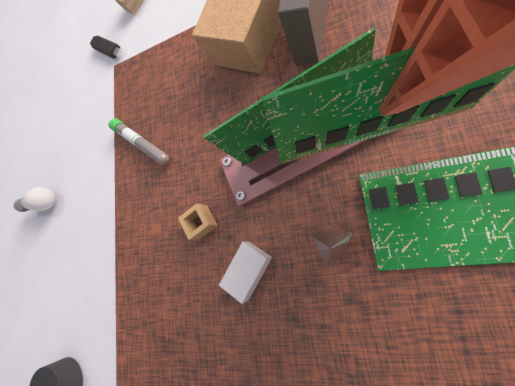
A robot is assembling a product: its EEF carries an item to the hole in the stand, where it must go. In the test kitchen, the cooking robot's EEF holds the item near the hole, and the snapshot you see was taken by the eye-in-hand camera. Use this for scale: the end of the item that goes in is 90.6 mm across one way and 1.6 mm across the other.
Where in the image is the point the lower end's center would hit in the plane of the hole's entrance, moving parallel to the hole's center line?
(367, 152)
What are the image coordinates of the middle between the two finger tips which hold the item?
(386, 105)
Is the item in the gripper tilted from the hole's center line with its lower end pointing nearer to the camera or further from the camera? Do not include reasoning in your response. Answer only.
nearer
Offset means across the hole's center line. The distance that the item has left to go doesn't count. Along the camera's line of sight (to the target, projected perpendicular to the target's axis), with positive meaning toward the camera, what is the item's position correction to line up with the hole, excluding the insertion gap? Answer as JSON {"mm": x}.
{"mm": -9.6}
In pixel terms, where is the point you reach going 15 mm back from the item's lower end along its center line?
(378, 121)
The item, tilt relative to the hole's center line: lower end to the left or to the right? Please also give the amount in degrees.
left, 10°
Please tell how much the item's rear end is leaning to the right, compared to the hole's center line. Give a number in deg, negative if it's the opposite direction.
10
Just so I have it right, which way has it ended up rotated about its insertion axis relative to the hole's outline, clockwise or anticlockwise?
Clockwise
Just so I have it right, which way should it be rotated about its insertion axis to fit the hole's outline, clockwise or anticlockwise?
Anticlockwise
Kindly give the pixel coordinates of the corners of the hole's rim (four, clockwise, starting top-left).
(249, 180), (381, 108), (384, 113), (251, 185)
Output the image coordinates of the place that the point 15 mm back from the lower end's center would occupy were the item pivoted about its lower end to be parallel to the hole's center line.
(372, 124)
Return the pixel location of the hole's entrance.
(311, 149)
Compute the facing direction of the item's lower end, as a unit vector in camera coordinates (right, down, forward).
[0.20, 0.24, 0.95]
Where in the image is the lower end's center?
(370, 136)
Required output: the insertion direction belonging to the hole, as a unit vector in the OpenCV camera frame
[0.36, 0.16, 0.92]
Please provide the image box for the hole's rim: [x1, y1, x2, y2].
[249, 108, 384, 185]
